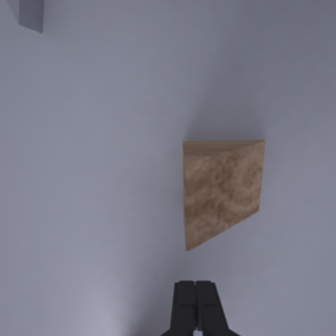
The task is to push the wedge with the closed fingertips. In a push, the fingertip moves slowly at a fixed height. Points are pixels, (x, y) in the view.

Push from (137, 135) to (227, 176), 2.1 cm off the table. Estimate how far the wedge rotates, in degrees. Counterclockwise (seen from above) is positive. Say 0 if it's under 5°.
-59
